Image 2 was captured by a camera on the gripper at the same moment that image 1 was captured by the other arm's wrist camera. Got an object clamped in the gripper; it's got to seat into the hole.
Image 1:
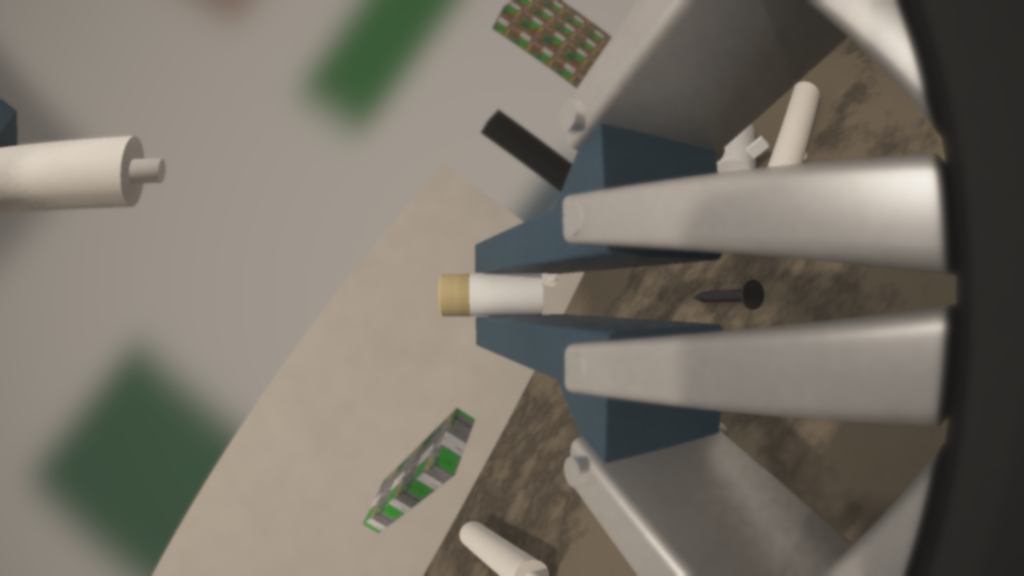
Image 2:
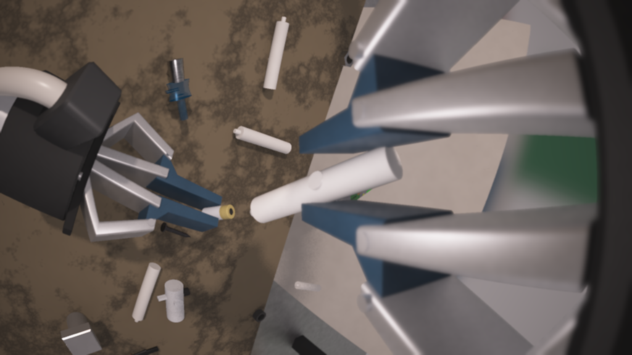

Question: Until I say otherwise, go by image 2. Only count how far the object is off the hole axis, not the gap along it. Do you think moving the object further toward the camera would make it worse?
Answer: Yes
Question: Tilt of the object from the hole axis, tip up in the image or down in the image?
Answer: down
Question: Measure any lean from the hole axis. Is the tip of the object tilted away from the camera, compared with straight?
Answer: Yes
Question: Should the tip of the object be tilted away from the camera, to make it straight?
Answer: No
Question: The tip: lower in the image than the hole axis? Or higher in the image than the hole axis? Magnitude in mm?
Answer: lower, 2.1 mm
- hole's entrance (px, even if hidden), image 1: (440, 295)
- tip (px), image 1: (162, 170)
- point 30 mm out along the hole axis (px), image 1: (322, 296)
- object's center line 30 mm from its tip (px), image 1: (33, 177)
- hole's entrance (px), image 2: (231, 211)
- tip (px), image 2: (253, 212)
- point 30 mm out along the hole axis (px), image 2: (267, 207)
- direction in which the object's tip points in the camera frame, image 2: [-0.76, 0.29, 0.58]
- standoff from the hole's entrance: 47.2 mm
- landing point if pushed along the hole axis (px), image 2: (184, 220)
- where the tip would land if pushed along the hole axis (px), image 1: (412, 144)
